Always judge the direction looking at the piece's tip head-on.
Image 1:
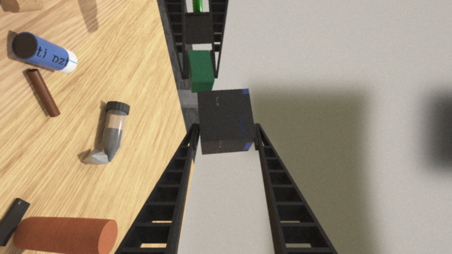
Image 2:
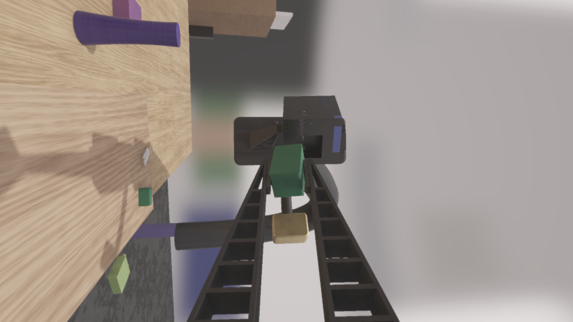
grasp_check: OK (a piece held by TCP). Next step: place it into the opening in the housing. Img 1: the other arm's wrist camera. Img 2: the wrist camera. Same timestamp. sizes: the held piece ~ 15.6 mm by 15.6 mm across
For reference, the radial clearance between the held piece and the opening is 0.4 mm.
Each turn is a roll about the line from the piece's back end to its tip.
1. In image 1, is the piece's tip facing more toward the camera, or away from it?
toward

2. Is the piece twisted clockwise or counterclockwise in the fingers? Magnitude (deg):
8° clockwise
